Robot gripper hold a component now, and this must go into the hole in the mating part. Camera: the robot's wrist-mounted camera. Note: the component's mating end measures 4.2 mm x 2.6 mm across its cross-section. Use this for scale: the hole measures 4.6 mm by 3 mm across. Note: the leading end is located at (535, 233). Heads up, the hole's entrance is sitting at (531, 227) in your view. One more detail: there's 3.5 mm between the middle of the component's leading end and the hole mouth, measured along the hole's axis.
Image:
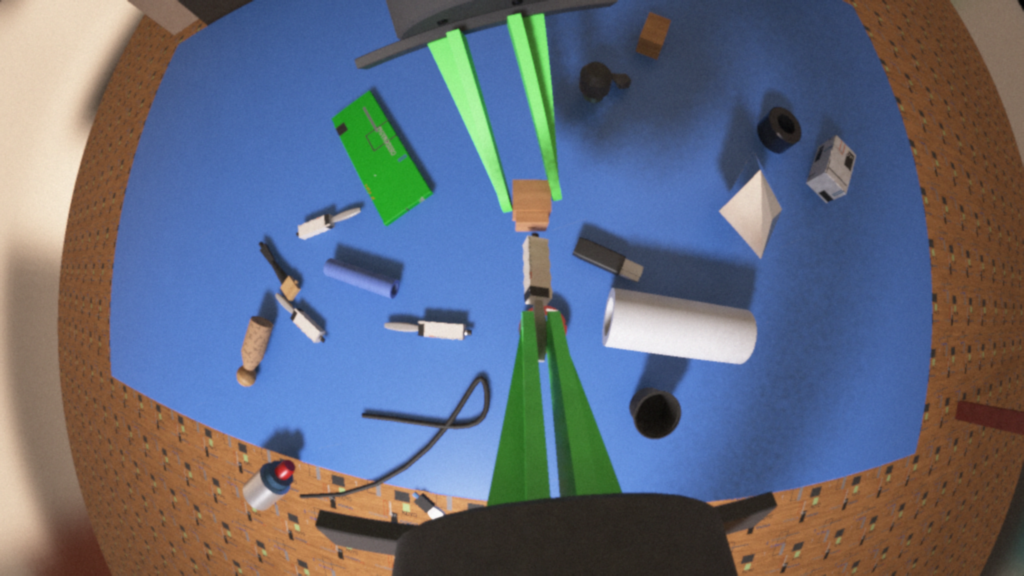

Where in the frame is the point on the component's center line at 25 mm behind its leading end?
(537, 273)
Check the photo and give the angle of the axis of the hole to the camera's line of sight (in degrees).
73.1°
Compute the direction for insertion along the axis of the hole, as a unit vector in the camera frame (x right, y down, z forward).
[-0.01, -0.99, 0.11]
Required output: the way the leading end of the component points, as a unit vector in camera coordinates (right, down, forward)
[0.00, -0.87, 0.50]
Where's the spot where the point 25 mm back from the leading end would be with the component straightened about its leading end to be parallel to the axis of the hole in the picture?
(536, 280)
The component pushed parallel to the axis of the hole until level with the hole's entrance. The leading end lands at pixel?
(534, 227)
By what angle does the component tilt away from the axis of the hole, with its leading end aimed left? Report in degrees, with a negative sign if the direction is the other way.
1.1
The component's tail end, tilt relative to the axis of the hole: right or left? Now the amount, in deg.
Right, 1.1°
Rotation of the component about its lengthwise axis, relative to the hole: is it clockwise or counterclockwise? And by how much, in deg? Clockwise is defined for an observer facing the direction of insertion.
Can't tell exactly from this view: somewhere between 61.0° clockwise and 1.0° clockwise. I'd look again from closer, or from another side.
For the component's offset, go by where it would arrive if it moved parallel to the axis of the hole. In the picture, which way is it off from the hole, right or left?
right
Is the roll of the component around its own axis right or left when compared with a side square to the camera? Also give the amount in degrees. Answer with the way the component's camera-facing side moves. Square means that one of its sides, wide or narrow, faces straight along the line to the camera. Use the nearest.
Can't tell exactly from this view: somewhere between 8.0° left and 51.0° right. I'd look again from closer, or from another side.
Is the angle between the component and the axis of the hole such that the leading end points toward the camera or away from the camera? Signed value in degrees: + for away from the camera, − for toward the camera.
23.2
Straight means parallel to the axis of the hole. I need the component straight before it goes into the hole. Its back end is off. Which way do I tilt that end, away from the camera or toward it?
Away from the camera.
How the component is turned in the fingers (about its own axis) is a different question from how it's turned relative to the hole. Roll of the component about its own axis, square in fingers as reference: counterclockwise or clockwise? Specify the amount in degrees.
Unclear from this view: somewhere between 65.0° clockwise and 6.0° clockwise. A closer look or another angle would help.
